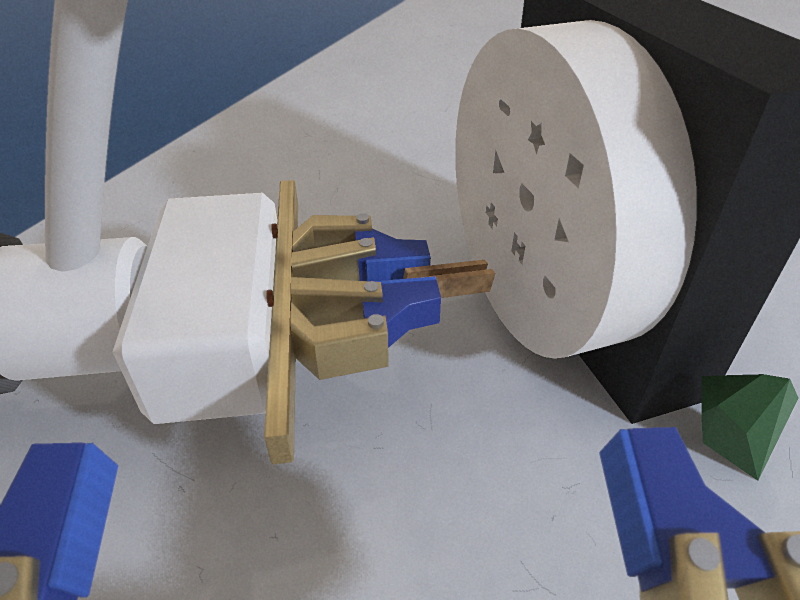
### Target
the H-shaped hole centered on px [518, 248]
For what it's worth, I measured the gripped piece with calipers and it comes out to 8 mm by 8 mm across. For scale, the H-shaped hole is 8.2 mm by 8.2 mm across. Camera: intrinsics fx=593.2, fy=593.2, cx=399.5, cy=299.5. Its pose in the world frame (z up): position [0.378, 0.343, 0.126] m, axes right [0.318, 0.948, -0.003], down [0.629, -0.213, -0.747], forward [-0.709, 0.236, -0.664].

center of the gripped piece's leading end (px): [488, 275]
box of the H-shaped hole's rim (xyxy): [511, 233, 525, 263]
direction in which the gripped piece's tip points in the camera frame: [0.93, -0.12, 0.36]
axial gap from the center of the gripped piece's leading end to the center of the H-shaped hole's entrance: 10.2 mm
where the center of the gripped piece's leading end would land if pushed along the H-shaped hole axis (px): [514, 269]
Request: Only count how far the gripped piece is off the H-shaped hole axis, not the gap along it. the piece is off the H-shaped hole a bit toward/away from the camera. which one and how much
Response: away, 6.1 mm
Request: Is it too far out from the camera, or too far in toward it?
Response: Too far out from the camera, 6.1 mm.
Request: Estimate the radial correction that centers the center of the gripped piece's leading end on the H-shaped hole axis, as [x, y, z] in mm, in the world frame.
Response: [0.0, 0.0, 9.1]
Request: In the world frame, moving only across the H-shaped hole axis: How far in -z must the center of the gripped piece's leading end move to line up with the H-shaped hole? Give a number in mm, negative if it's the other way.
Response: -9.1
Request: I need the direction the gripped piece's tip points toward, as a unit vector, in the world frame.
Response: [-0.03, 0.99, -0.15]
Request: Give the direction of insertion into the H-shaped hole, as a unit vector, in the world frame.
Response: [0.00, 1.00, 0.00]
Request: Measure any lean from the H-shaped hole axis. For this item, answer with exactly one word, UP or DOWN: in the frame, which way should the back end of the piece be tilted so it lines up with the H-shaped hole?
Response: DOWN
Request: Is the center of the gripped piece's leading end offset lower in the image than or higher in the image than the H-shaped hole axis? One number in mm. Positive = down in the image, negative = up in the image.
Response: 6.8
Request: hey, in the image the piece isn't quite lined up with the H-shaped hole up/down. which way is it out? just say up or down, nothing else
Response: down
